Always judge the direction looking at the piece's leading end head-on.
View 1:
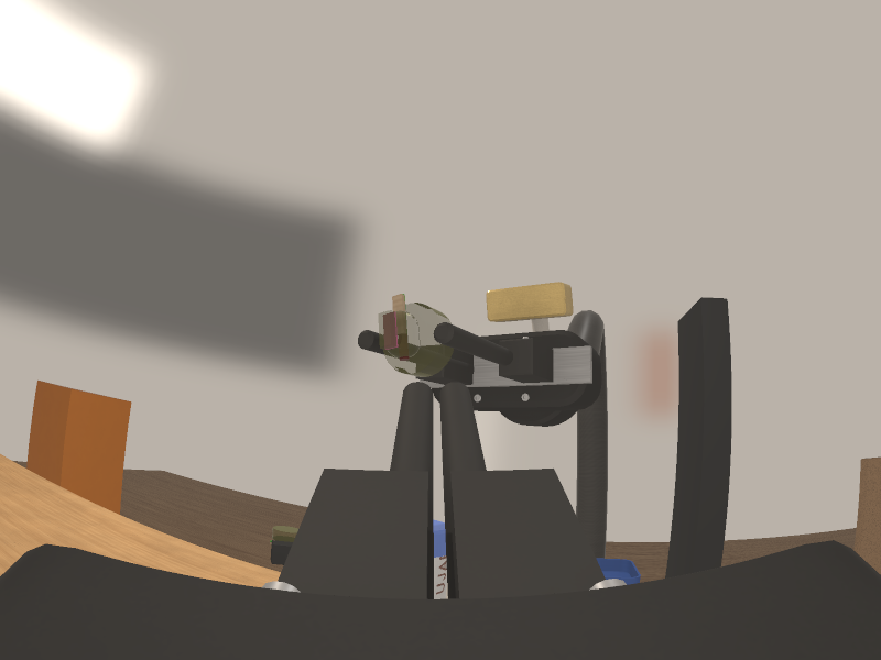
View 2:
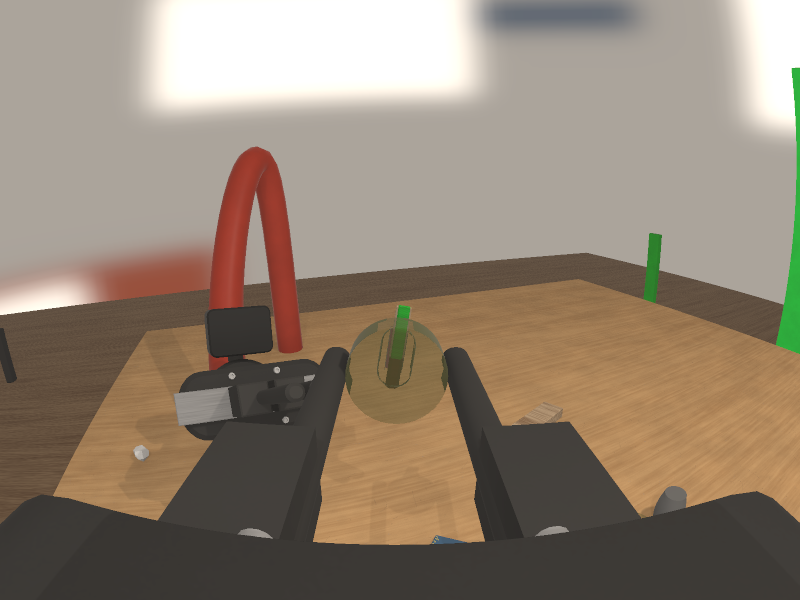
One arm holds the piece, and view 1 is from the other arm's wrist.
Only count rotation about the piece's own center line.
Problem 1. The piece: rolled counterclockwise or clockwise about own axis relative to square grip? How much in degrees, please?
8° counterclockwise
